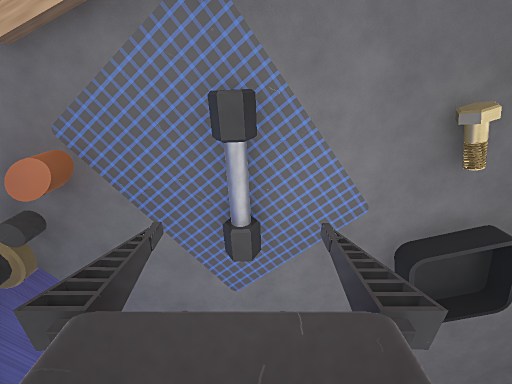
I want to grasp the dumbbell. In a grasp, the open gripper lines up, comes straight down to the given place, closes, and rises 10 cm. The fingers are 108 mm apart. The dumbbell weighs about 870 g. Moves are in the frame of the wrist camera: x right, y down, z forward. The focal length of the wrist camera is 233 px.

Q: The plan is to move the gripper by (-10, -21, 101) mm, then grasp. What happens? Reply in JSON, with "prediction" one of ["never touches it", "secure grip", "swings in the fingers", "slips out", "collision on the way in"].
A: {"prediction": "slips out"}

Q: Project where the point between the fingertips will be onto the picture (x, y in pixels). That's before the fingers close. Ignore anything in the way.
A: (239, 195)
